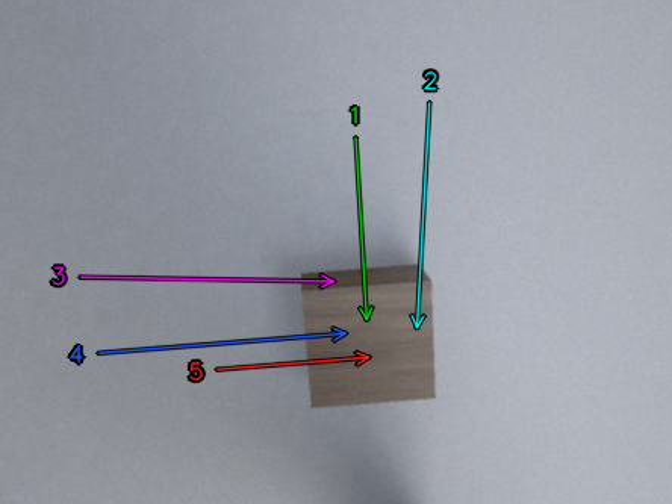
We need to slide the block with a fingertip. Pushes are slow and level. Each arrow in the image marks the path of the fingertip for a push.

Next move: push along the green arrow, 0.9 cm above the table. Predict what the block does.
It slides along with almost no turn.
